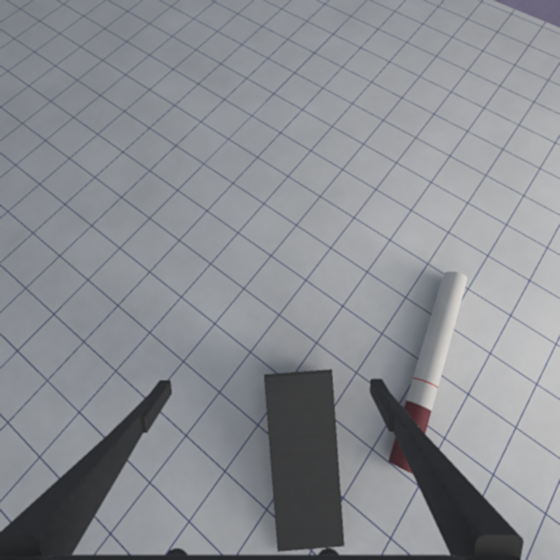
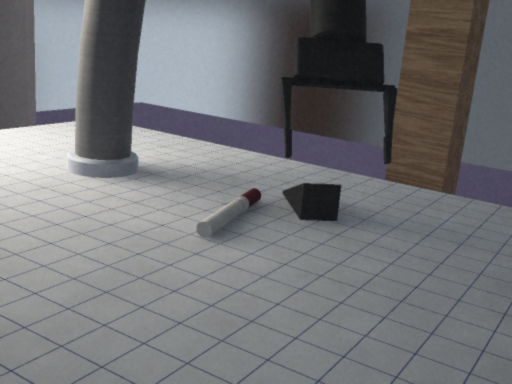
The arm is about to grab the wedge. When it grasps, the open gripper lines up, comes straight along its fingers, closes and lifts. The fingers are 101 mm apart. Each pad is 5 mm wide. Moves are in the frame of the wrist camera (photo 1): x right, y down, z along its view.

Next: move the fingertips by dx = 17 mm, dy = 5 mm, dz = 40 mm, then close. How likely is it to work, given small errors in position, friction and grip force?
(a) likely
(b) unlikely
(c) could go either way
a
